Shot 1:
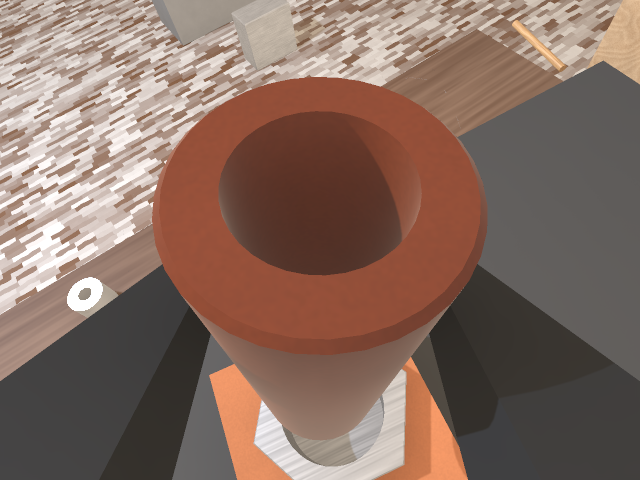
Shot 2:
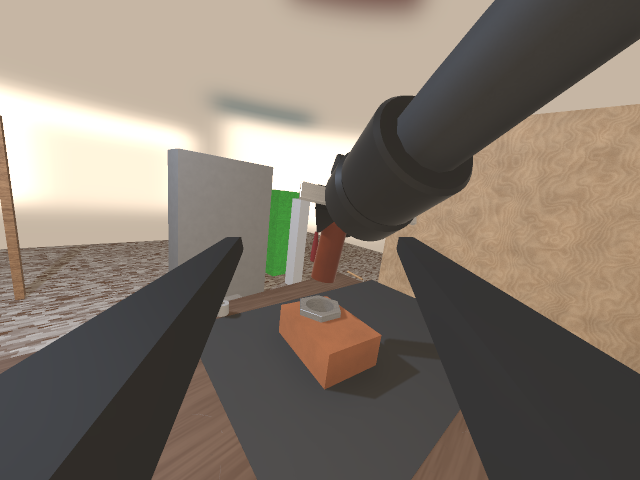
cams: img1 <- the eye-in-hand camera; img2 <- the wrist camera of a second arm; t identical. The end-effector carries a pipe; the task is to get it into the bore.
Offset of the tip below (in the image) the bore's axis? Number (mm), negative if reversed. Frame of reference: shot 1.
-2.9
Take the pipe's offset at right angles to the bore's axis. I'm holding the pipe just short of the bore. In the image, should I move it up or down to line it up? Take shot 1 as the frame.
down
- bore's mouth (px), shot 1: (331, 407)
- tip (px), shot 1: (319, 378)
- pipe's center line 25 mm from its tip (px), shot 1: (319, 357)
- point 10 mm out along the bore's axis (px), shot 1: (328, 403)
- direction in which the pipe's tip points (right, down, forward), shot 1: [0.00, 0.49, 0.87]
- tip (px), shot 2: (322, 278)
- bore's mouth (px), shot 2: (320, 304)
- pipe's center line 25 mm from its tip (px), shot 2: (327, 260)
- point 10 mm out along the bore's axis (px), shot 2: (320, 298)
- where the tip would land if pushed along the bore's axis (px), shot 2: (319, 303)
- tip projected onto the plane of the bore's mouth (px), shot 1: (331, 398)
